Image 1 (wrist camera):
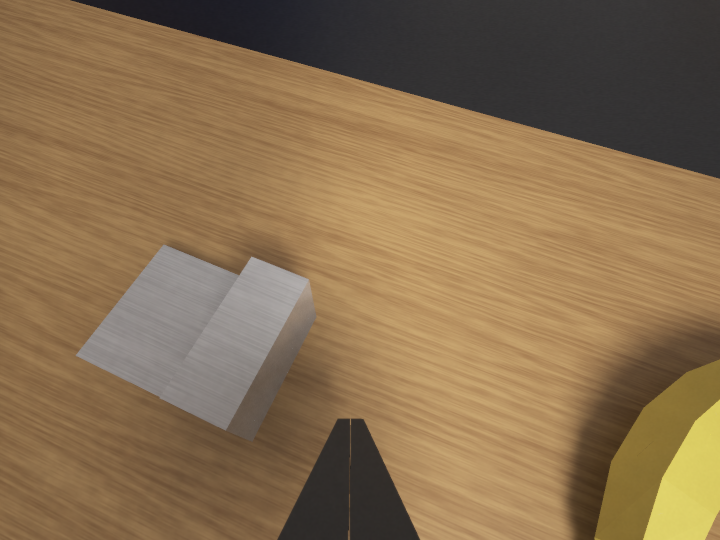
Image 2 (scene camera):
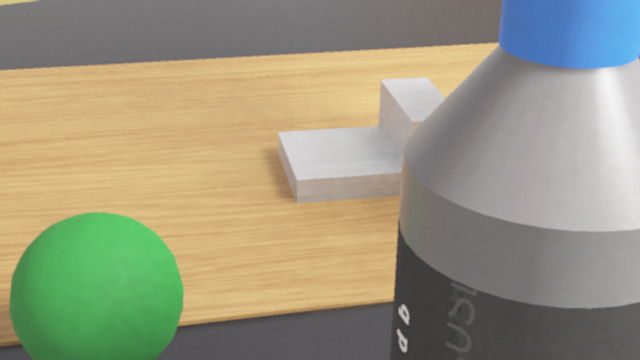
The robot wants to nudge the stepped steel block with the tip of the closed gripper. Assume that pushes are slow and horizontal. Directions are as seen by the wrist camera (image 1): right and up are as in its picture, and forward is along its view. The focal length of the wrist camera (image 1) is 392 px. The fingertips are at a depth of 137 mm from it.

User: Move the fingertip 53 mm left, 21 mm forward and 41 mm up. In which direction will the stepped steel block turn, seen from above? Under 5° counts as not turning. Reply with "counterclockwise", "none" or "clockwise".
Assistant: counterclockwise

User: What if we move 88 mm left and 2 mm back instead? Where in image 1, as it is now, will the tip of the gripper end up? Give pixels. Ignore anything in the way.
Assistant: [96, 430]

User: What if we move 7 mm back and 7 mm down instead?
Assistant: [349, 459]
